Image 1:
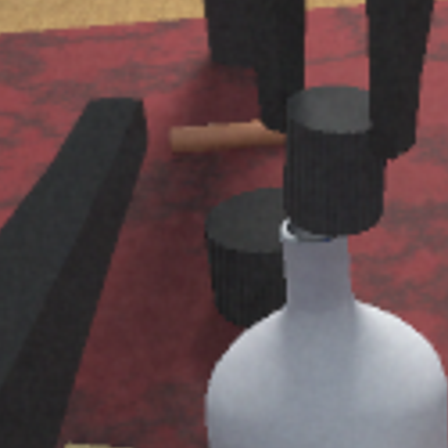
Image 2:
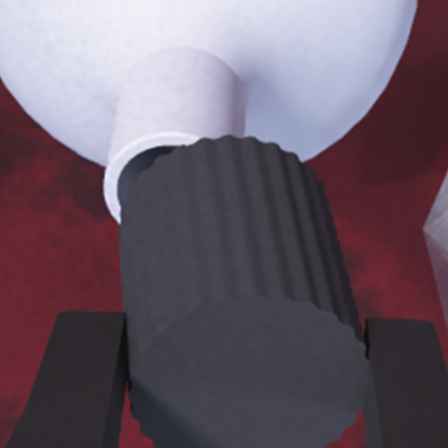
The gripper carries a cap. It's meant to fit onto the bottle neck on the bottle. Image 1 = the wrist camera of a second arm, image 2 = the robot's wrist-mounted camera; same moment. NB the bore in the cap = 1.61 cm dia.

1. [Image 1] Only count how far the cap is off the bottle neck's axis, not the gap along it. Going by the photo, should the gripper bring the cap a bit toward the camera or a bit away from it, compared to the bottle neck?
A bit away from the camera, 3.2 mm.
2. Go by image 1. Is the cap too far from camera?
No
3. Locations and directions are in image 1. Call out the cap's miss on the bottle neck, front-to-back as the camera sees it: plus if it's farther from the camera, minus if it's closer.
-3.2 mm
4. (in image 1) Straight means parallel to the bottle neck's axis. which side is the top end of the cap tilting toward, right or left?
right
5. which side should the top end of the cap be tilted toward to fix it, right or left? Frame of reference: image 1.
left
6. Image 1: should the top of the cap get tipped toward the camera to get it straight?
no
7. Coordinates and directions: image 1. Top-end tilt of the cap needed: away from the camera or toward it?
The top end needs tilting 4° away from the camera.
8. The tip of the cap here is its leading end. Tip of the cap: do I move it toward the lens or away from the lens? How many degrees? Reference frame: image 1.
Toward the lens, 4°
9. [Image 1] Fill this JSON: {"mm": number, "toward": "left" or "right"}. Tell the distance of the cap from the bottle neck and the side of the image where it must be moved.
{"mm": 4.4, "toward": "left"}
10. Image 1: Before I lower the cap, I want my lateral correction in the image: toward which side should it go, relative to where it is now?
The left.
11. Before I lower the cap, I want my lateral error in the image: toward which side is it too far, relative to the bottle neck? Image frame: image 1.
The right.
